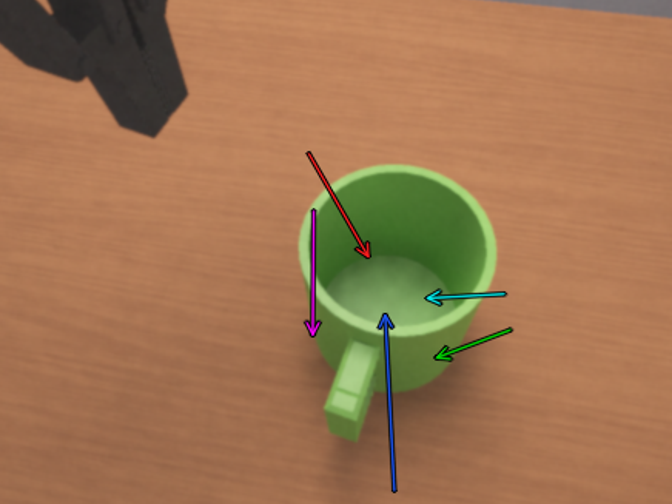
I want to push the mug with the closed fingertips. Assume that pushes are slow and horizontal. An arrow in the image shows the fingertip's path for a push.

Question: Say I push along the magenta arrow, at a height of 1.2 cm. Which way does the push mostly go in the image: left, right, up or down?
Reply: down

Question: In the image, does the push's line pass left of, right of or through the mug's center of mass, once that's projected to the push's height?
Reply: Left of it

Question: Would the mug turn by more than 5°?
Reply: Yes.
